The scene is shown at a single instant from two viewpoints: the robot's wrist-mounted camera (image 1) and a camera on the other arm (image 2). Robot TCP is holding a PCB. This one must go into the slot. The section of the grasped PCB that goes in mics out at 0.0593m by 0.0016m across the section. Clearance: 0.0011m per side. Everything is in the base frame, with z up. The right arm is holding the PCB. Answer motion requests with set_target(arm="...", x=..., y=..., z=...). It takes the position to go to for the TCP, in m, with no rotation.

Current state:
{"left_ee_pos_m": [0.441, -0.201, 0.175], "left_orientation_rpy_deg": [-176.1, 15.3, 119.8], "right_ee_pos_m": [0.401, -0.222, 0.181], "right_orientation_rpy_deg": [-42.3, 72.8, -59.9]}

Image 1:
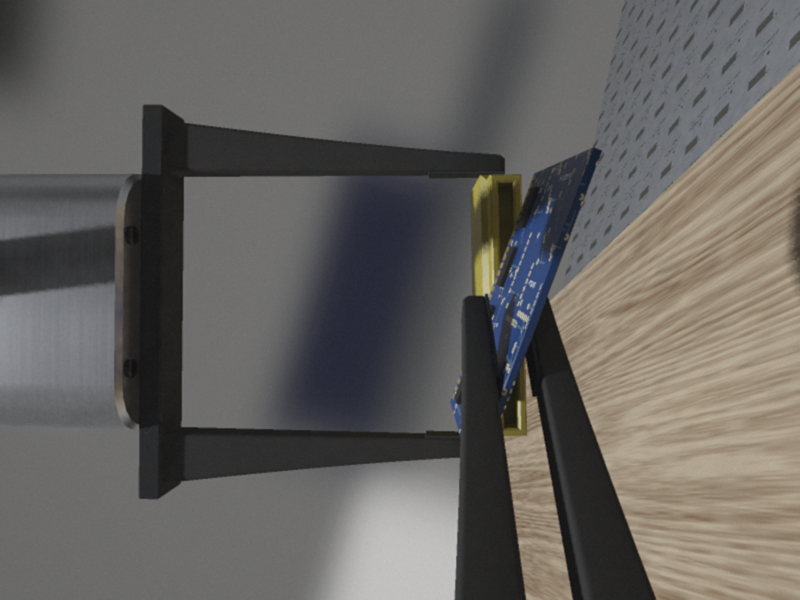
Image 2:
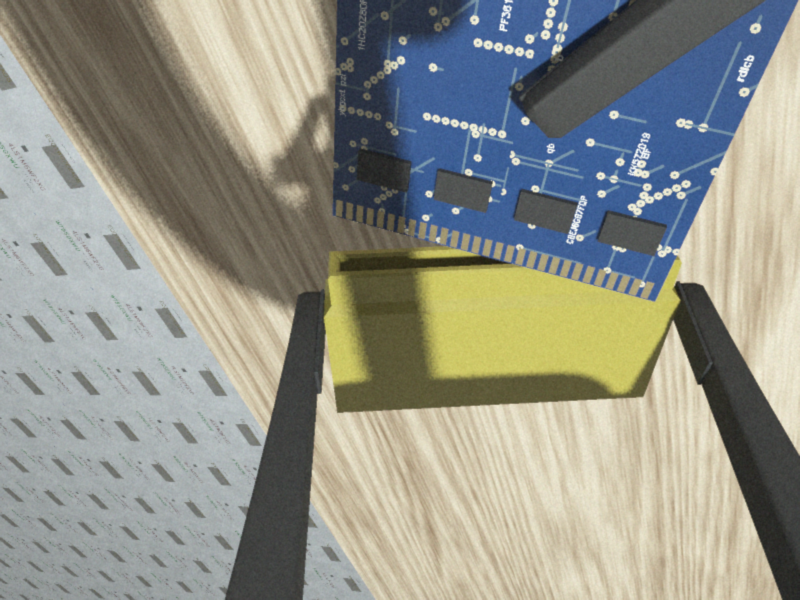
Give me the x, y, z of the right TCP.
[0.401, -0.222, 0.181]
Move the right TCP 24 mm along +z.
set_target(arm="right", x=0.401, y=-0.222, z=0.205)
